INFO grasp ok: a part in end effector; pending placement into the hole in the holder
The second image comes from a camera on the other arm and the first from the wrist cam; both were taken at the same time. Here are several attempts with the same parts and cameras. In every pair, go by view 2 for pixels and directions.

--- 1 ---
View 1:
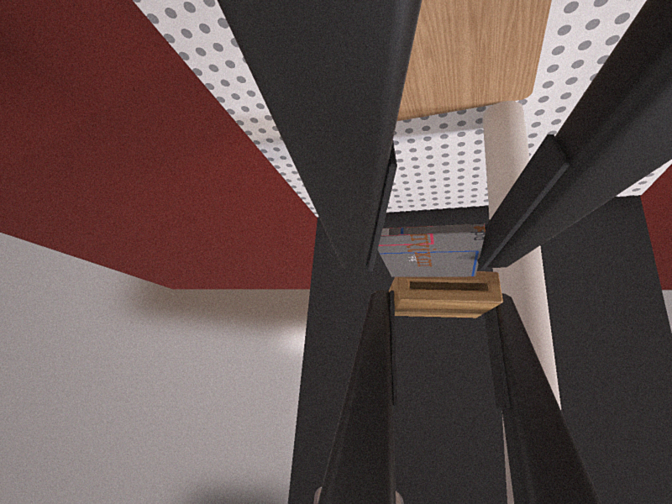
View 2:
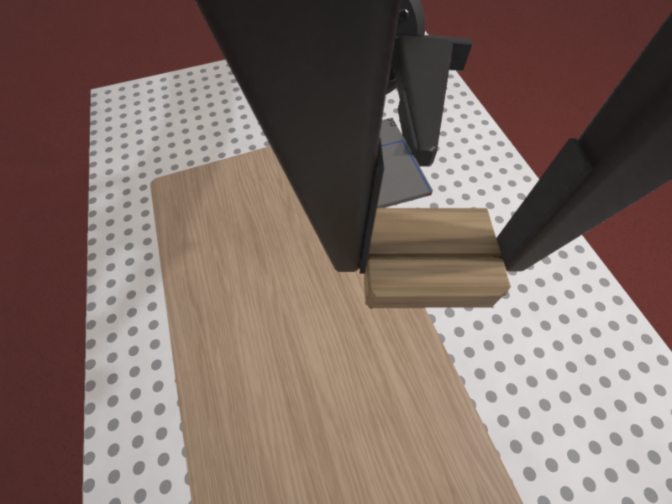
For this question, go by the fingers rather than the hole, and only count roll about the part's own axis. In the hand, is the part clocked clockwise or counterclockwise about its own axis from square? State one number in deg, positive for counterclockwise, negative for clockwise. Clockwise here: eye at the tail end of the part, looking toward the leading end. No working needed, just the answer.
-6

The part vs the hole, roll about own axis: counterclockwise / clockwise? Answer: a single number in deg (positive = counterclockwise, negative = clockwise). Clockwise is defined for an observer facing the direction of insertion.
-3

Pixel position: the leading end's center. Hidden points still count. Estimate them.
(393, 203)

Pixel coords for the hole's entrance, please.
(421, 218)

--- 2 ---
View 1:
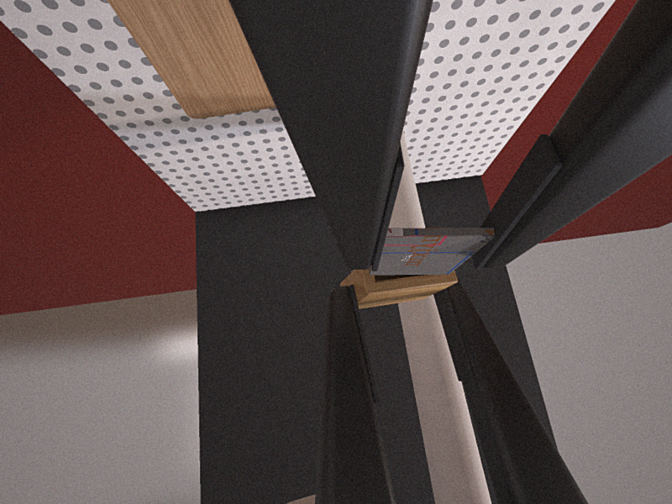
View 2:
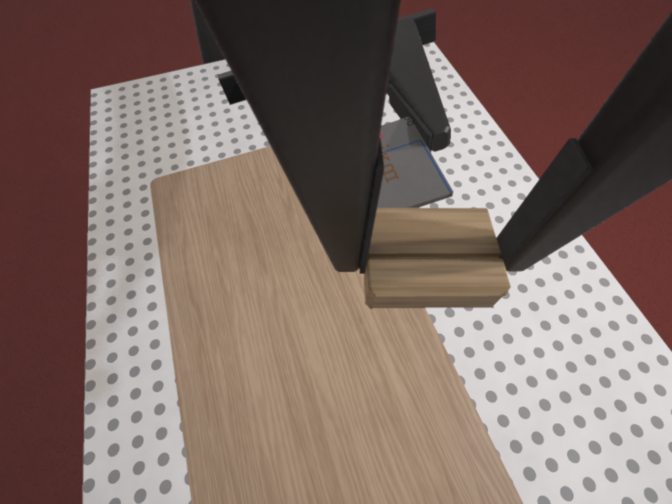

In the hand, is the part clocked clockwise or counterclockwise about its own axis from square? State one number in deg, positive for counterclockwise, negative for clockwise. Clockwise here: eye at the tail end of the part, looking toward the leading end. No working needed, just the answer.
-1

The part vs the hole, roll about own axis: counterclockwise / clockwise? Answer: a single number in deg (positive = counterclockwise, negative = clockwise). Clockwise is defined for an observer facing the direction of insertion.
-10

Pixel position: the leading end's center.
(411, 208)

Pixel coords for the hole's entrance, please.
(421, 218)

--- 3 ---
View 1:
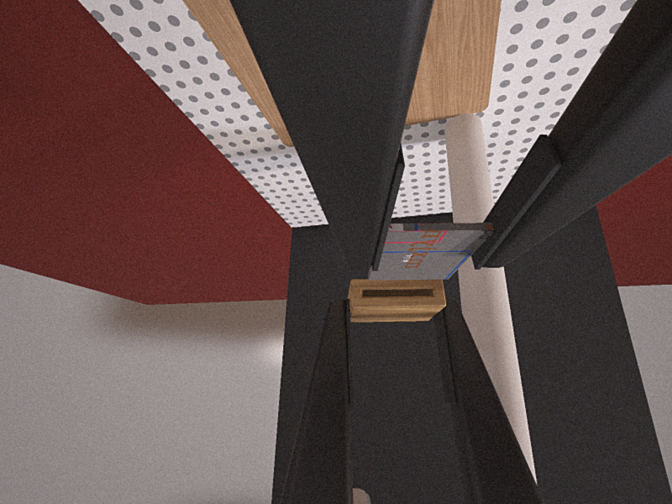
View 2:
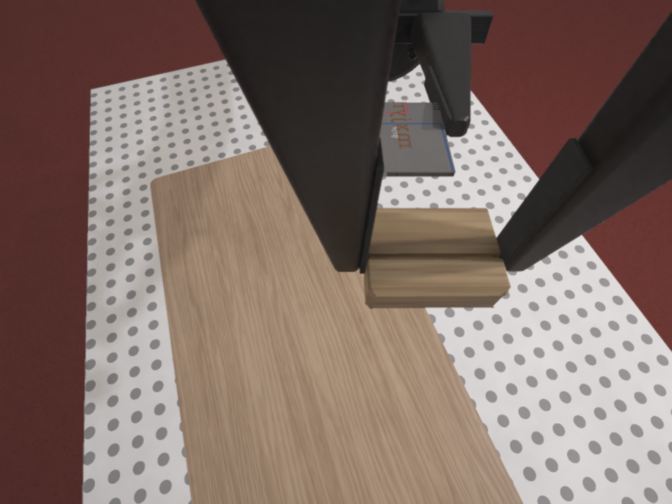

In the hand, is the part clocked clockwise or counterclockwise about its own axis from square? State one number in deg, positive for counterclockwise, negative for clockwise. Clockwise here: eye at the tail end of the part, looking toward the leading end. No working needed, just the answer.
0

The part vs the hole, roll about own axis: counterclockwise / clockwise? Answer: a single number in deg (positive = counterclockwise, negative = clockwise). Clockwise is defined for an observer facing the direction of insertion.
0

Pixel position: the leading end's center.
(413, 174)

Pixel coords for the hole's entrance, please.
(421, 218)
